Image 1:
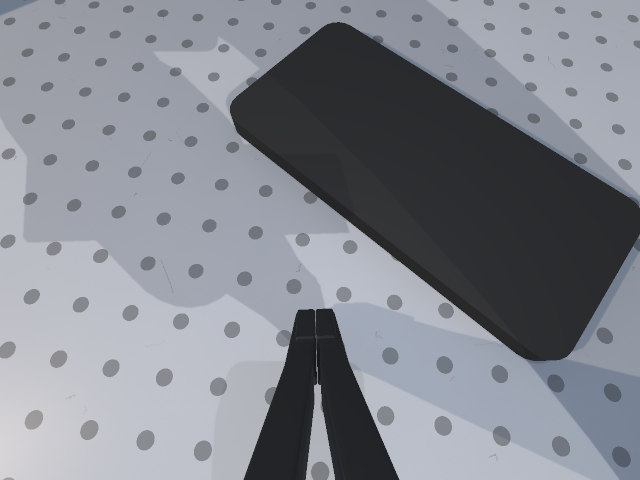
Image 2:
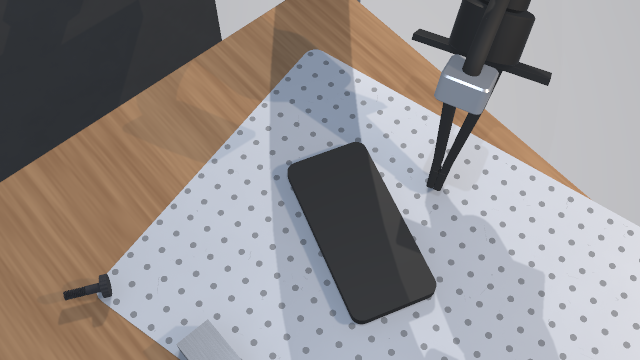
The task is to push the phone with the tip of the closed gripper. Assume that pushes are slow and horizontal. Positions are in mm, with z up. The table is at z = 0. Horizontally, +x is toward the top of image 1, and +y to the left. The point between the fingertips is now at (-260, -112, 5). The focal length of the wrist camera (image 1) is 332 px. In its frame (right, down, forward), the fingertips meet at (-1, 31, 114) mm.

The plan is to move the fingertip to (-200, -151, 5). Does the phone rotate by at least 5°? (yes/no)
no

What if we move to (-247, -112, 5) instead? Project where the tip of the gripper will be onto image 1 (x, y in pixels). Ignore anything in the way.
(315, 294)

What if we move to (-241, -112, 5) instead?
(316, 277)

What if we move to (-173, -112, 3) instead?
(316, 127)
